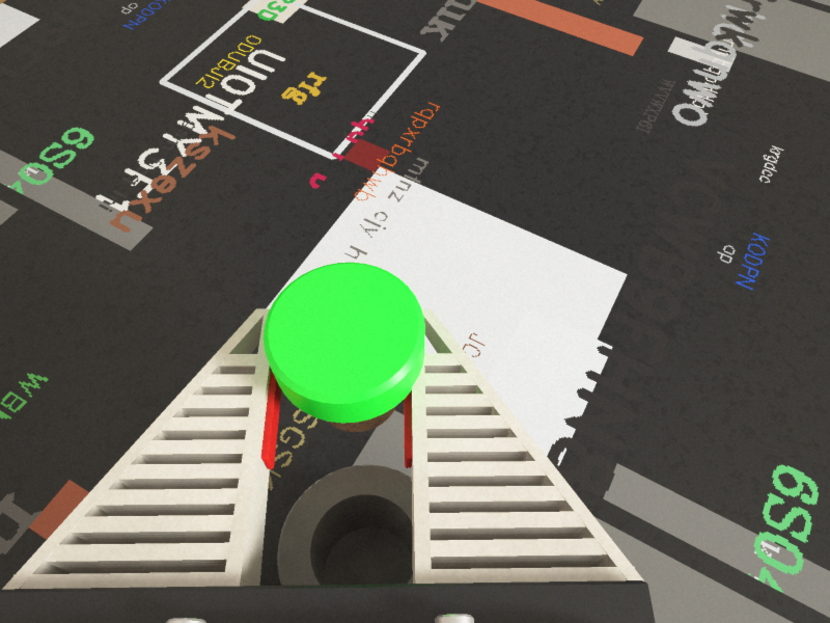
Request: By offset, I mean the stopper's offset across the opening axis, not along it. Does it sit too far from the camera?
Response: Yes.
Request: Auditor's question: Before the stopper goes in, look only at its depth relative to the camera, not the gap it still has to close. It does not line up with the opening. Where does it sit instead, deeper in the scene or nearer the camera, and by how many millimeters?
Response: Deeper in the scene, 29.2 mm
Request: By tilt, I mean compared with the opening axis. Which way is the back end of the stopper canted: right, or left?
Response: It's canted left.
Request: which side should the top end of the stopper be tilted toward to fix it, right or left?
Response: right
